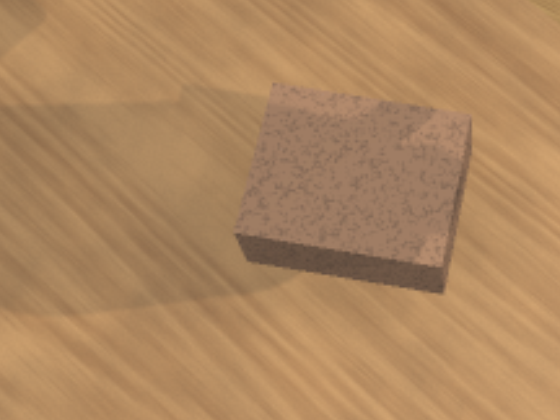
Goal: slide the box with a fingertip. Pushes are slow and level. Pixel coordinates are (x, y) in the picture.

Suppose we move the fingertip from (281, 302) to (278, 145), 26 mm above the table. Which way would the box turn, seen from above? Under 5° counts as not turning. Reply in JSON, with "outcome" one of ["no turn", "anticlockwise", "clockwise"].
{"outcome": "clockwise"}
